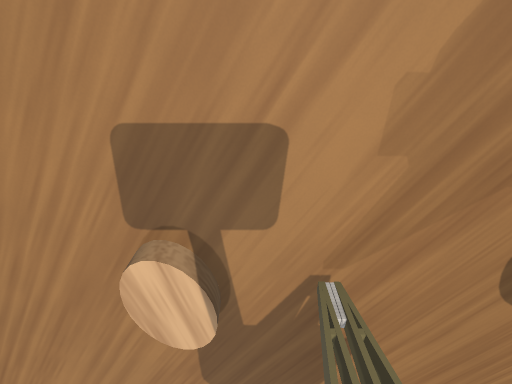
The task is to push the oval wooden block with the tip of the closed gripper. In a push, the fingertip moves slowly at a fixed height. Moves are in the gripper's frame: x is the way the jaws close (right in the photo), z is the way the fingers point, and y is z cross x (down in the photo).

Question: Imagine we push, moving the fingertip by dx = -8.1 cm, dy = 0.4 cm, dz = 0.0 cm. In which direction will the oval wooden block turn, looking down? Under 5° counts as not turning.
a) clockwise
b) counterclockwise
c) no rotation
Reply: b
